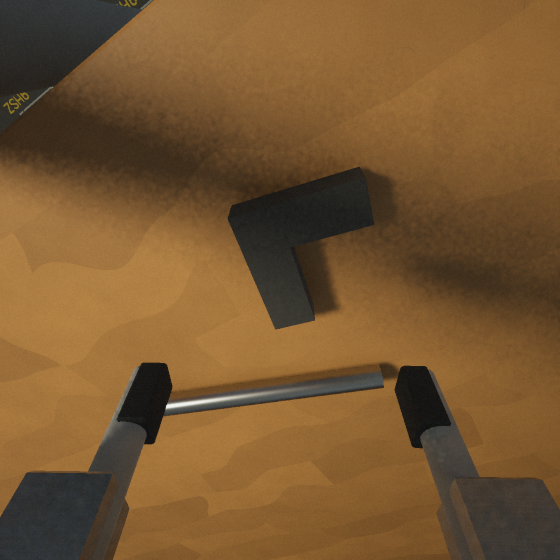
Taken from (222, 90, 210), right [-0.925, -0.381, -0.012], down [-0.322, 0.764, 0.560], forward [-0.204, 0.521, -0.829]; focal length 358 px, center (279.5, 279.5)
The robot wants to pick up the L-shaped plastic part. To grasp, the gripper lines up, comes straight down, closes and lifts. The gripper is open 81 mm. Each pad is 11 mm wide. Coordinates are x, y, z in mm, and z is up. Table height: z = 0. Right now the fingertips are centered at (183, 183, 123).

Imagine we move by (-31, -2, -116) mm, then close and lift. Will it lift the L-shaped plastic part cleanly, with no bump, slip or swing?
No.
